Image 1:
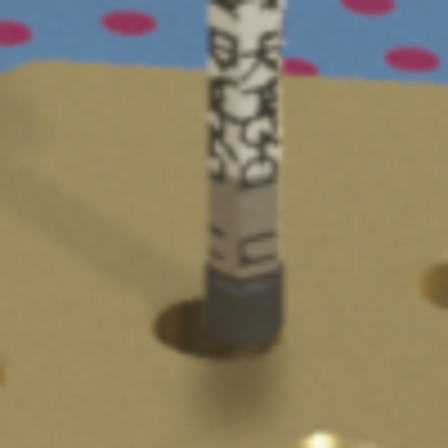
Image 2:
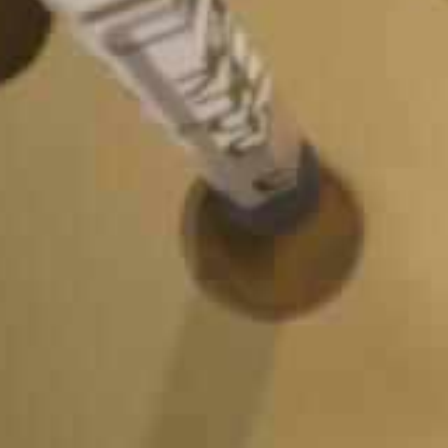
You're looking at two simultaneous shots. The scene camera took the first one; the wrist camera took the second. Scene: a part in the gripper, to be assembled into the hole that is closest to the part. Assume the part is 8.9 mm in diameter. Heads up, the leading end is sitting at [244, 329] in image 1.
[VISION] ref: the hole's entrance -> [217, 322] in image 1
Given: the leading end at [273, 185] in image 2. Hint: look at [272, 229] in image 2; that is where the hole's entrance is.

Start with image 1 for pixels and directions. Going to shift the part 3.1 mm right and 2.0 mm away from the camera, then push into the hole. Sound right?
No. That move goes the wrong way. Tilt the part's back end 4° right and 7° away from the camera, pivoting on its leading end. Shift the part 3.1 mm left and 2.0 mm away from the camera. Then guide it straight in.
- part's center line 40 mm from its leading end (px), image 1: [245, 20]
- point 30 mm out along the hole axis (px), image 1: [236, 78]
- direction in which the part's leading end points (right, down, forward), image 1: [0.00, 0.93, 0.38]
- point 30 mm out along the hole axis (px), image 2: [125, 123]
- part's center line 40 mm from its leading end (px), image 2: [145, 13]
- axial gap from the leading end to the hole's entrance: 0.6 mm
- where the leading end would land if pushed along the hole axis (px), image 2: [275, 186]
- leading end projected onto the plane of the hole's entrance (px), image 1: [243, 334]
